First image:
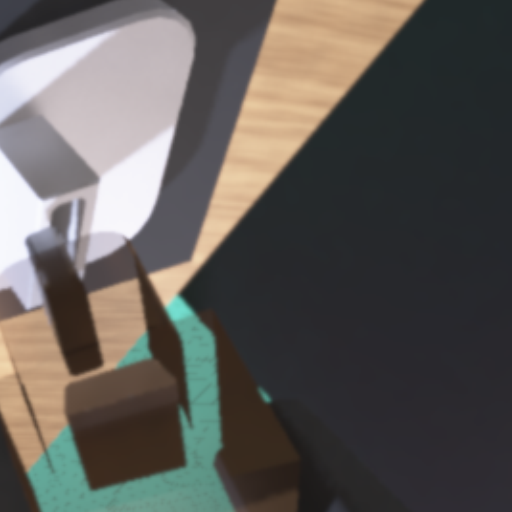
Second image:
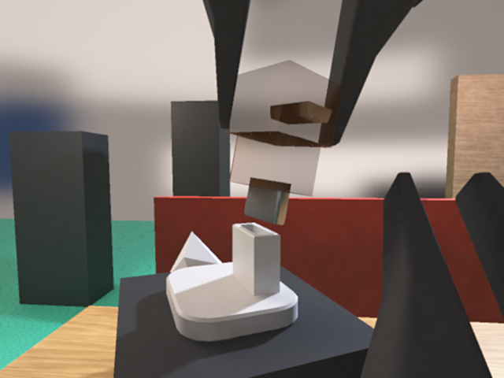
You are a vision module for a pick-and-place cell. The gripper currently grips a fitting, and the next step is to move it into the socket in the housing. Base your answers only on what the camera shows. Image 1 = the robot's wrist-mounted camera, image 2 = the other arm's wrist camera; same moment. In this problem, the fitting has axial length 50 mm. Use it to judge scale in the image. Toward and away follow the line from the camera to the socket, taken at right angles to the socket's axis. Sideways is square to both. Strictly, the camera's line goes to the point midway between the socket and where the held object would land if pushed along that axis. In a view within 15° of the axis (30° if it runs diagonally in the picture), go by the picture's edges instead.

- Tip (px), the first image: [50, 270]
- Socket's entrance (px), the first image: [62, 250]
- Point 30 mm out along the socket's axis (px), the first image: [168, 386]
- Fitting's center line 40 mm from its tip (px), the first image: [139, 483]
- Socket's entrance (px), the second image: [254, 228]
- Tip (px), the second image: [263, 219]
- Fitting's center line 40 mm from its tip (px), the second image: [282, 108]
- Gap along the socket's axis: 3.2 mm
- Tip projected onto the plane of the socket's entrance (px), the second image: [263, 228]
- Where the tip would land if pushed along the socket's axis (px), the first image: [41, 258]
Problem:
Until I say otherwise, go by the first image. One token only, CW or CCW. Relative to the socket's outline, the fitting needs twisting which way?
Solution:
CW
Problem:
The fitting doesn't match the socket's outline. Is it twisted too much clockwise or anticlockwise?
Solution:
anticlockwise
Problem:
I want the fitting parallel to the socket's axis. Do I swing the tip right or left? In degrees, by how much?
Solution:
Left, 9°
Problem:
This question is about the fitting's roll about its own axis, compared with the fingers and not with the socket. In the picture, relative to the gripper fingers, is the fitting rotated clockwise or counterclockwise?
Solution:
It's rotated counterclockwise.
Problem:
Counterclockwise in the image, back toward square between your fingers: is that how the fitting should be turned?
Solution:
No
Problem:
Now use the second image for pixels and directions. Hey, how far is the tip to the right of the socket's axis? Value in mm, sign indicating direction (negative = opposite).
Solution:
3.0
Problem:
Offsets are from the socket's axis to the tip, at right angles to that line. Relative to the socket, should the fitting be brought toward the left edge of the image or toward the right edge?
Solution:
It should be brought toward the left edge.
